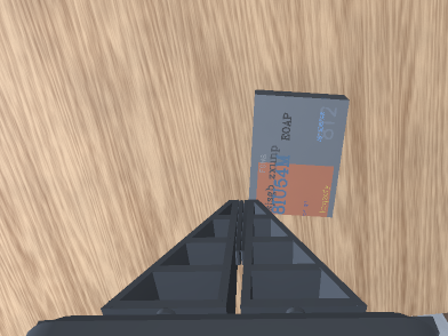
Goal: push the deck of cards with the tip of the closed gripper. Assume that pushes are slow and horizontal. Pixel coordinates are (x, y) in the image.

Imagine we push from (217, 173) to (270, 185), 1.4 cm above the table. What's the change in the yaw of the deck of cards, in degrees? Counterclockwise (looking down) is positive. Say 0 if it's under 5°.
21
